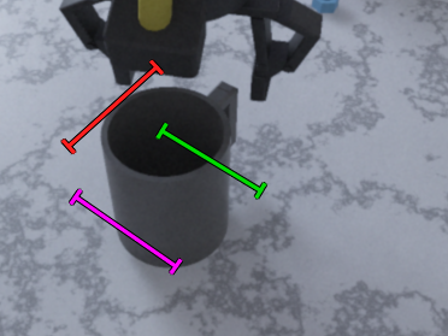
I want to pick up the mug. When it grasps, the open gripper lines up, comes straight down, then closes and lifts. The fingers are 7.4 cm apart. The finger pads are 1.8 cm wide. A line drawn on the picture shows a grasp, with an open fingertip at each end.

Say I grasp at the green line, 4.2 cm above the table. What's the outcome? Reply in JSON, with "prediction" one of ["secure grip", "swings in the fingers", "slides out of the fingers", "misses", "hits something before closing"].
{"prediction": "hits something before closing"}
